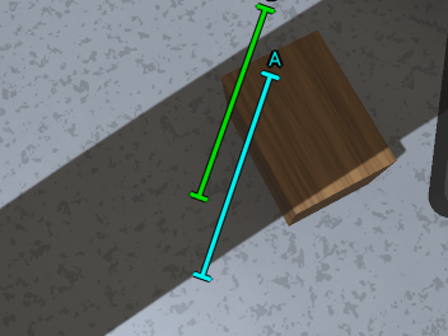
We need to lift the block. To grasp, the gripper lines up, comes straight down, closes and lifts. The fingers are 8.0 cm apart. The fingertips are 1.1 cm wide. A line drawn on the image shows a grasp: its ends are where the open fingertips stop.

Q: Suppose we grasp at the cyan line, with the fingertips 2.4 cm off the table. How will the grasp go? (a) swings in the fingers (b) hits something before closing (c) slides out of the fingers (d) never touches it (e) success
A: b
